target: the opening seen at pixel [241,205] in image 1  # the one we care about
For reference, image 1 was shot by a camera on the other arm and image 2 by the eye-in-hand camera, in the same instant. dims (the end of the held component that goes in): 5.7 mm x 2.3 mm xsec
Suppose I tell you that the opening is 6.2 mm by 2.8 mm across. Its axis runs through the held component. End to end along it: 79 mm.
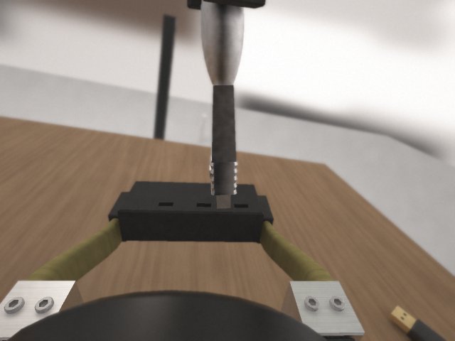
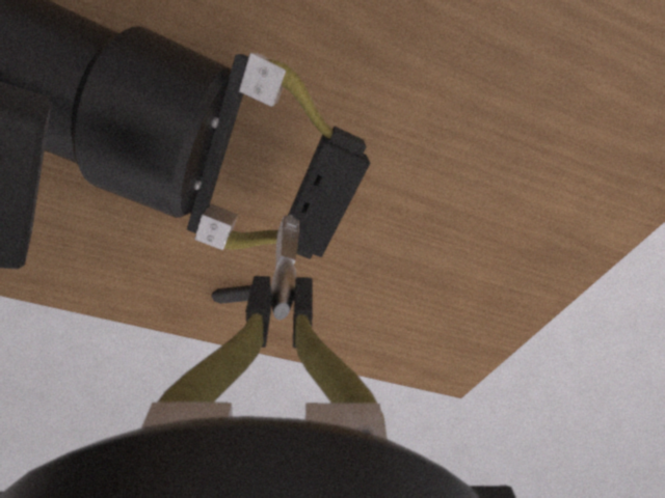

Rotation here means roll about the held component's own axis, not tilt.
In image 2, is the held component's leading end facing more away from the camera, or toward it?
Away
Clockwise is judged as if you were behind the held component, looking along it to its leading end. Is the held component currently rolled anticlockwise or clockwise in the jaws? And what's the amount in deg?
19° clockwise
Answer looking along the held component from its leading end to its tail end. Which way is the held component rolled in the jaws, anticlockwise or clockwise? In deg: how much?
19° anticlockwise
